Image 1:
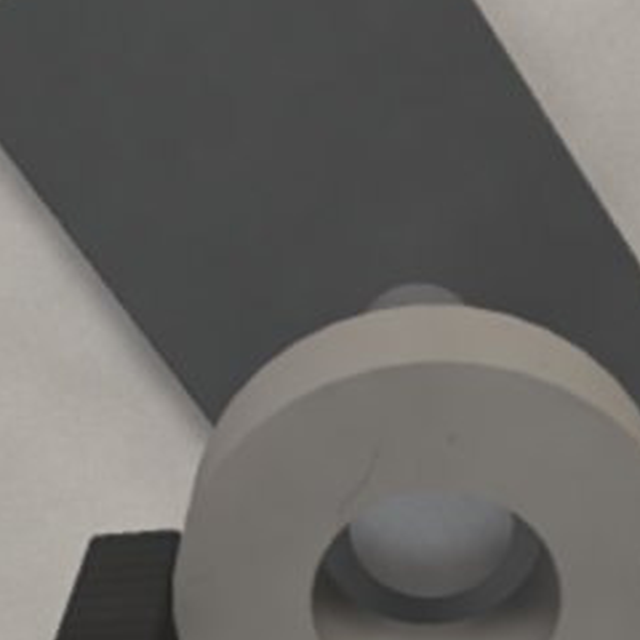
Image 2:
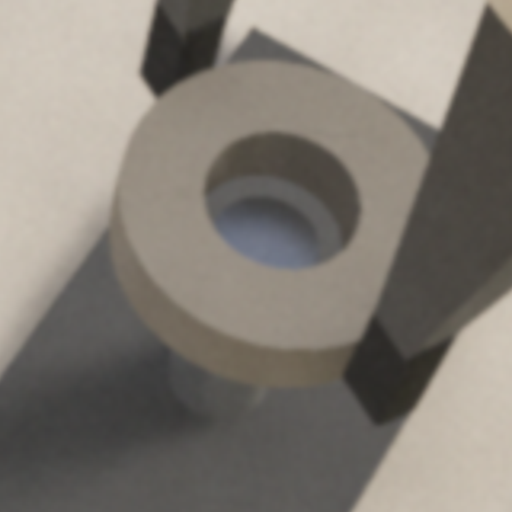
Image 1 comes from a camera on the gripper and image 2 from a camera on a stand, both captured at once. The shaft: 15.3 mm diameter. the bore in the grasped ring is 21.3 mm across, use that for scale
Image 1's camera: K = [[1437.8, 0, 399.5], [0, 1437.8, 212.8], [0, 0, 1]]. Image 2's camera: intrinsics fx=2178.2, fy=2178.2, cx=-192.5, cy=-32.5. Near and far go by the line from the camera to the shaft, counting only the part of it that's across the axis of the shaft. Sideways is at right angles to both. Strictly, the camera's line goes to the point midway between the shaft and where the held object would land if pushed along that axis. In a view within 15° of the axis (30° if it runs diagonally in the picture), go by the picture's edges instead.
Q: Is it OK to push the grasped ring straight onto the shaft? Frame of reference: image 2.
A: Yes. It's lined up and straight, so push it straight on.
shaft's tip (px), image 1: (431, 525)
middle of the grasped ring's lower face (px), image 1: (430, 526)
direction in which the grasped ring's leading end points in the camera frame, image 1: [-0.02, -0.31, 0.95]
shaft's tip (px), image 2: (265, 243)
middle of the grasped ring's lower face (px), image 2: (266, 241)
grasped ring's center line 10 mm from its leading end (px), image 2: (278, 208)
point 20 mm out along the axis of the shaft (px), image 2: (291, 173)
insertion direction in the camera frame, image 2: [0.00, 0.57, 0.82]
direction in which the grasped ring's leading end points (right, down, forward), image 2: [0.00, 0.57, 0.82]
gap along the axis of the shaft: 0.3 mm
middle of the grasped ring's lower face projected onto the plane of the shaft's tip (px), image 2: (266, 242)
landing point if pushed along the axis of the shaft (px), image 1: (430, 524)
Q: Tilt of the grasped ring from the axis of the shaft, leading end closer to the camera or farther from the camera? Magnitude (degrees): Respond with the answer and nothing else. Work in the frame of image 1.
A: 0°
